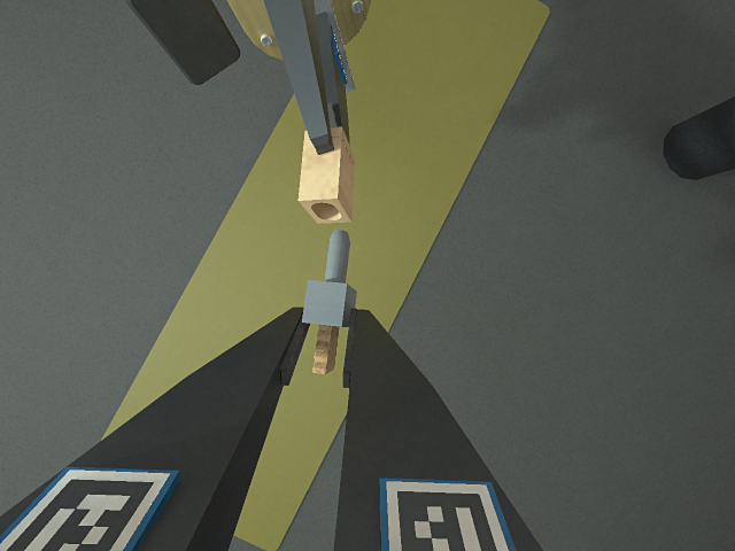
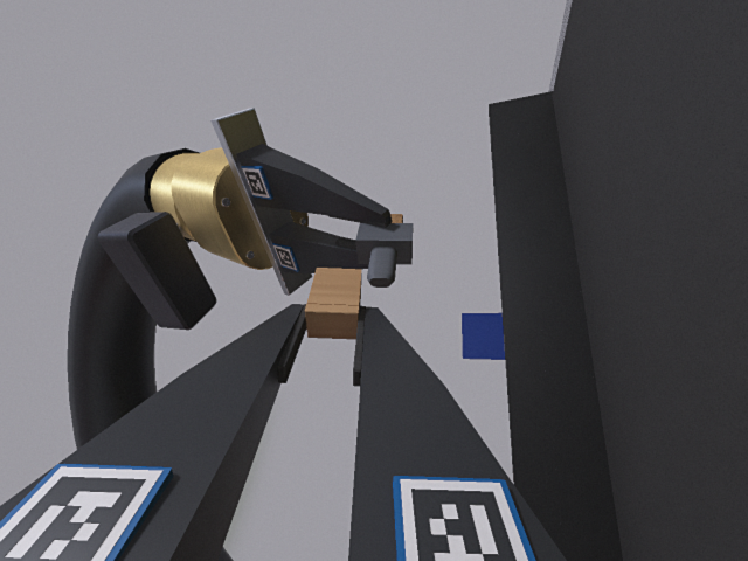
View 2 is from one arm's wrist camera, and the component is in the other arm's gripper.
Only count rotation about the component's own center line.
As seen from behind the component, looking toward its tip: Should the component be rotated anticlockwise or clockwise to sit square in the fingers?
Clockwise
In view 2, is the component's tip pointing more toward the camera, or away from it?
Toward
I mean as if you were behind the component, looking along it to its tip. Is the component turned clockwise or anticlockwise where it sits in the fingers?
Anticlockwise
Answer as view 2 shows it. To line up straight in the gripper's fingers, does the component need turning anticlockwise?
Yes
